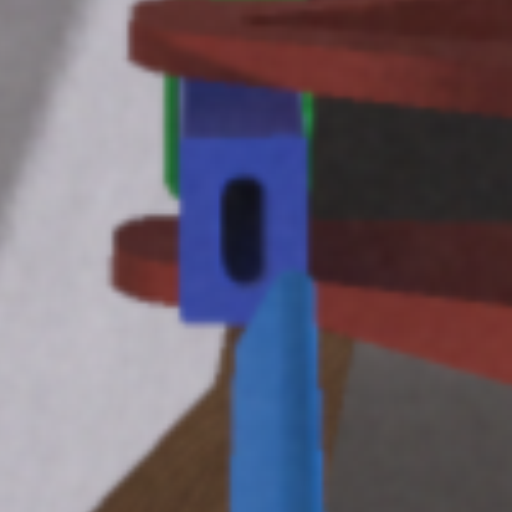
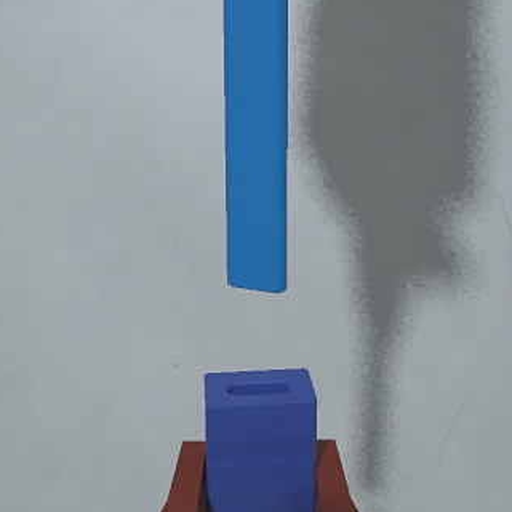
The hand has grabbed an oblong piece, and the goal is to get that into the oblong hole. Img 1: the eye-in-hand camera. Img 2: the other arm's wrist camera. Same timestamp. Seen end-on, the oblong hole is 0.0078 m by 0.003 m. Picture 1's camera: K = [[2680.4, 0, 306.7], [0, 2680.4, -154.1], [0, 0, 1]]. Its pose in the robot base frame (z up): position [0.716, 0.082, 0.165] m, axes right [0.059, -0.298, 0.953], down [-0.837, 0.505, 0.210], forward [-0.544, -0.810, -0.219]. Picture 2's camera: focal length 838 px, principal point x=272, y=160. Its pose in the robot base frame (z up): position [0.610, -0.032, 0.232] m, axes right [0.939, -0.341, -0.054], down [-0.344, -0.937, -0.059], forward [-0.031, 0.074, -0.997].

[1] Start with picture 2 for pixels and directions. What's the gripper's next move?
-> Turn the oblong piece 29° anticlockwise, as seen from its back end. Shift the oblong piece 1.8 mm away from the viewer. Then push it straight in.
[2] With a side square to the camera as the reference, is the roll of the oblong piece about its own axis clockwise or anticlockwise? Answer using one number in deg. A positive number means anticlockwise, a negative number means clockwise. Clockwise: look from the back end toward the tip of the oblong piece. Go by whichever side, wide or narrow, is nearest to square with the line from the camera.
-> -24
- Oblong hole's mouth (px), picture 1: x=242, y=232
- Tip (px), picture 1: x=274, y=320
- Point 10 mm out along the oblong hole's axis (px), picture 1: x=244, y=289
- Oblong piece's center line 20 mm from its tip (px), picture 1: x=275, y=464
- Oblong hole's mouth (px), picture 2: x=259, y=387
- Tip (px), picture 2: x=256, y=286
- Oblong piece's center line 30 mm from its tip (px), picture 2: x=255, y=31
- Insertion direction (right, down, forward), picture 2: [0.00, 0.97, 0.24]
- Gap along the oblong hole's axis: 14.2 mm
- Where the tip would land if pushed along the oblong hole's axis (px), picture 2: x=257, y=394
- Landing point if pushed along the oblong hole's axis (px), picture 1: x=269, y=237
